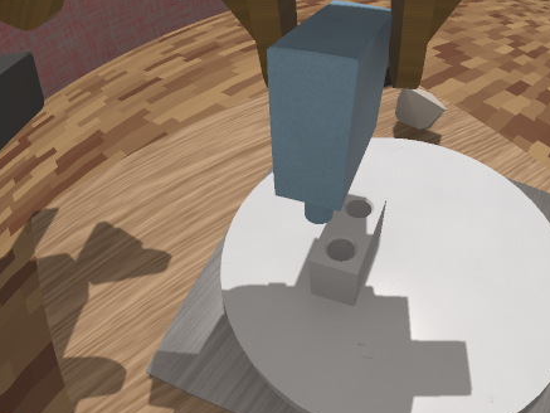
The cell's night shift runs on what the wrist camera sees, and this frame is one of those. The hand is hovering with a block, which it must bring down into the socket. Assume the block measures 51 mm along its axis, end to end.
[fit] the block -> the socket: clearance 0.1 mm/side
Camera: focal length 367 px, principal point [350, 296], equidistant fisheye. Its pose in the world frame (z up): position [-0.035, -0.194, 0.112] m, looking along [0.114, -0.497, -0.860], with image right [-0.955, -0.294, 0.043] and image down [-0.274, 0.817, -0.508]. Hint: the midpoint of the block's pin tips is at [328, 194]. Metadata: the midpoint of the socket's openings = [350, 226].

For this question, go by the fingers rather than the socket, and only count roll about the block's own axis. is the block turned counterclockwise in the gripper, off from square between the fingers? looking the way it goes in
no
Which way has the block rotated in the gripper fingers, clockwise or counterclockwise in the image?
Clockwise
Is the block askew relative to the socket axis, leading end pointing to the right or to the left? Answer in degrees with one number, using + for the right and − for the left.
-3
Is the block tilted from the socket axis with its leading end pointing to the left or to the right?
left
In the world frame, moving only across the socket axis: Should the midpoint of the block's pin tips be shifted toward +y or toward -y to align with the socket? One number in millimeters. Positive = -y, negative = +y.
-3.0
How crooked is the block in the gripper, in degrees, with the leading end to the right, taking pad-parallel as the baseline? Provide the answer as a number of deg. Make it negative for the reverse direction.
-6
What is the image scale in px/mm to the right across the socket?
3.4
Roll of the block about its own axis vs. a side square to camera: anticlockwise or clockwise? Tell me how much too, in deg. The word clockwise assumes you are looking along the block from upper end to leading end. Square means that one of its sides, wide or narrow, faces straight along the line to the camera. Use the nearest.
15° clockwise
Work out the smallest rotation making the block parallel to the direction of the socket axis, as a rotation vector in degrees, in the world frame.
[0, 3, 0]
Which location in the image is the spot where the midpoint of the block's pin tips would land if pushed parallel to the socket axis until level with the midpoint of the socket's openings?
[328, 213]
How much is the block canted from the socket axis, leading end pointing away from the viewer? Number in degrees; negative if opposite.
1
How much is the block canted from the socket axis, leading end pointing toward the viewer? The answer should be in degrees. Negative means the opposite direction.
-1
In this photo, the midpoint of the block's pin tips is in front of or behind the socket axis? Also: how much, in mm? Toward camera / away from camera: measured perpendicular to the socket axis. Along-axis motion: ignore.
5.2 mm behind
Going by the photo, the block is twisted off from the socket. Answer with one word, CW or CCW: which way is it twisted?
CCW
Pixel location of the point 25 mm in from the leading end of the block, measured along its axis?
[334, 122]
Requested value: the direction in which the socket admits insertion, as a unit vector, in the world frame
[0.00, 0.00, -1.00]
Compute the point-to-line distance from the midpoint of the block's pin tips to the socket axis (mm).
8.5
